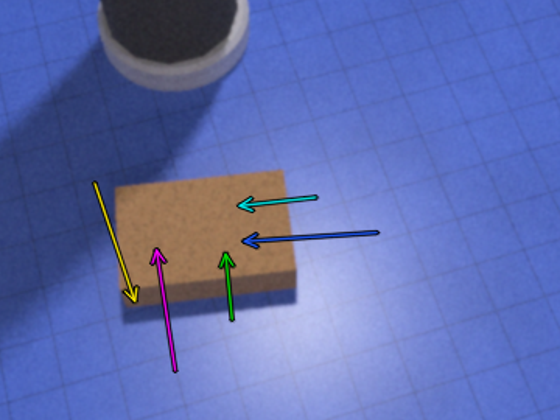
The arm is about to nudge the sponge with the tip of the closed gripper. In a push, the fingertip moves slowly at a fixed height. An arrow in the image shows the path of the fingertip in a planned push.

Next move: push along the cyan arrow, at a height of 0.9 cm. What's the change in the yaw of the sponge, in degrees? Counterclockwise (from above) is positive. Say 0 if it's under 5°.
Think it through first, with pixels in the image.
The push goes from [315, 197] to [239, 205].
In the image, it goes mostly left.
The center of mass is at [205, 237].
The push's line passes above the center of mass.
Pushing left, above the center of mass, turns it counterclockwise.
Answer: 15
